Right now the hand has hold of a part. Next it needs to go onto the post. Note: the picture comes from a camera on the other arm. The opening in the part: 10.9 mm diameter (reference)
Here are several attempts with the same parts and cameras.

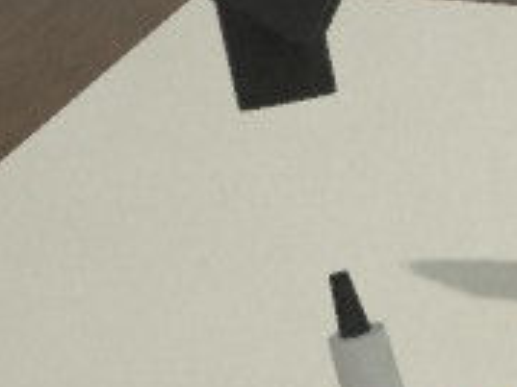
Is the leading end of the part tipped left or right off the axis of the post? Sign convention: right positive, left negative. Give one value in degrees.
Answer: -5
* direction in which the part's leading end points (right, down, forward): [0.19, 0.95, 0.26]
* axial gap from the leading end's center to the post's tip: 0.0251 m

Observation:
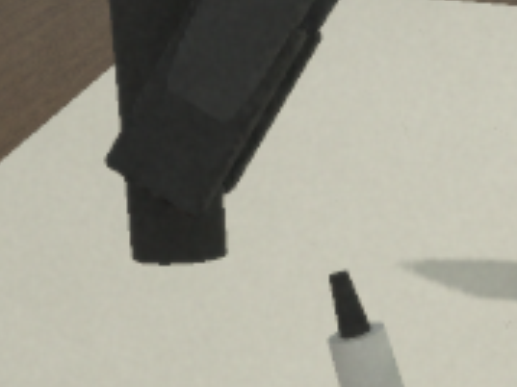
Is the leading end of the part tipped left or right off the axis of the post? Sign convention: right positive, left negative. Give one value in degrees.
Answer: -14
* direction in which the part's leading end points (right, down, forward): [0.03, 0.96, 0.26]
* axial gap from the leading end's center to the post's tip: 0.0073 m

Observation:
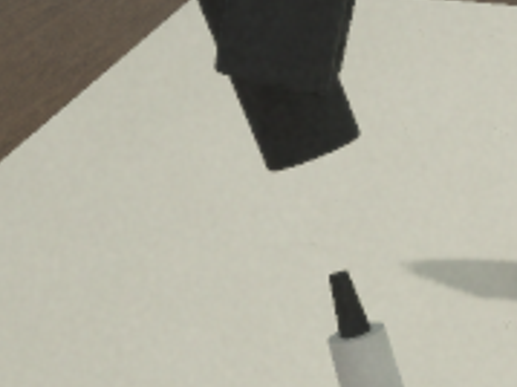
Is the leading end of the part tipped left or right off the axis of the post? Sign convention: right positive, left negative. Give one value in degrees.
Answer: 6
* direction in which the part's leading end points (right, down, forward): [0.35, 0.89, 0.31]
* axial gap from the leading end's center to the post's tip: 0.0177 m

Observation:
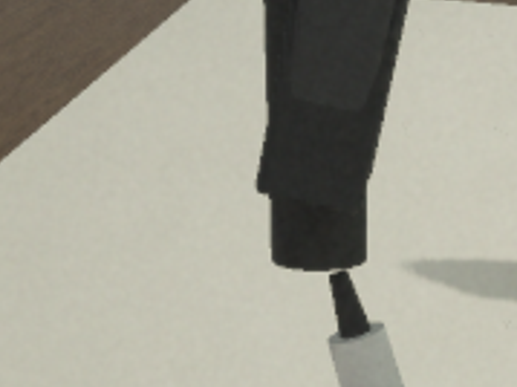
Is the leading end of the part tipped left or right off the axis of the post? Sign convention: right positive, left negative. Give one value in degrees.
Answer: -15
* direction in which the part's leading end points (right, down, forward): [-0.01, 0.95, 0.31]
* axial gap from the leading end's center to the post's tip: 0.0020 m

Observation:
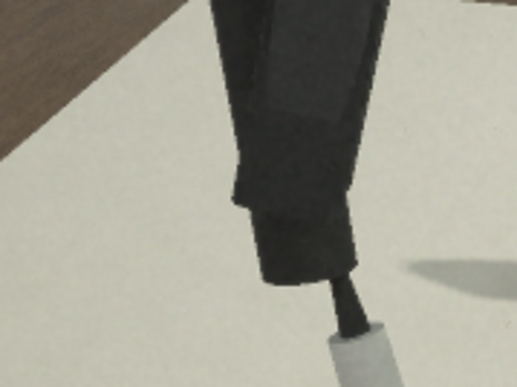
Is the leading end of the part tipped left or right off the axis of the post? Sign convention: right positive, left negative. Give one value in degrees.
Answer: -7
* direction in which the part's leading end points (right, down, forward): [0.14, 0.94, 0.32]
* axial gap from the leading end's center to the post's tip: 0.0012 m

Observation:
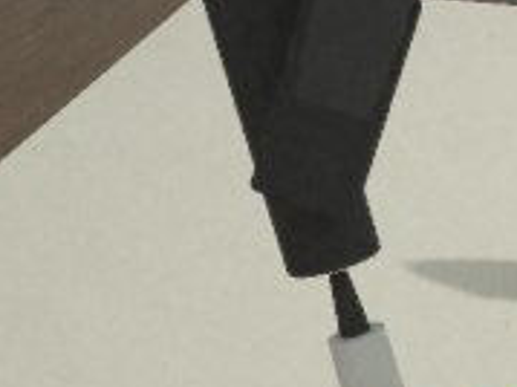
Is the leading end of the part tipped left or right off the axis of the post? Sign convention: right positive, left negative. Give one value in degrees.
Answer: 0
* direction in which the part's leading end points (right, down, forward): [0.26, 0.92, 0.31]
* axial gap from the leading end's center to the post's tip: 0.0018 m

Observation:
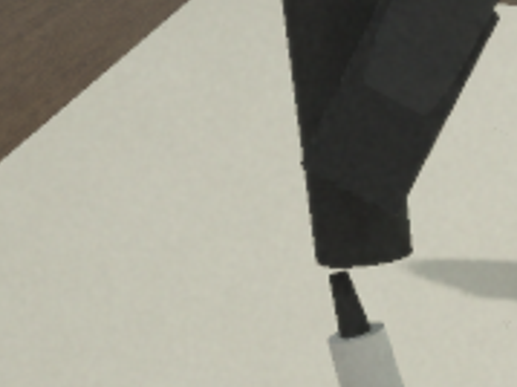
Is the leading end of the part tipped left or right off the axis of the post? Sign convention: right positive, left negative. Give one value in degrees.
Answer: -9
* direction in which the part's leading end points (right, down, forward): [0.10, 0.96, 0.27]
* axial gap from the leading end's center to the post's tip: 0.0013 m

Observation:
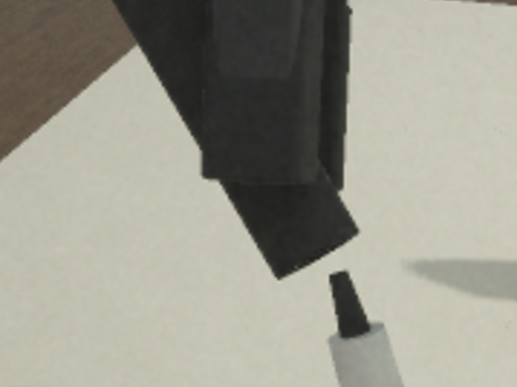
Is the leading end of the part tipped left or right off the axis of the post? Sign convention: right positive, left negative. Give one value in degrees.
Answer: 14
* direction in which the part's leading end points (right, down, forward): [0.50, 0.86, 0.06]
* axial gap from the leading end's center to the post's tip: 0.0031 m
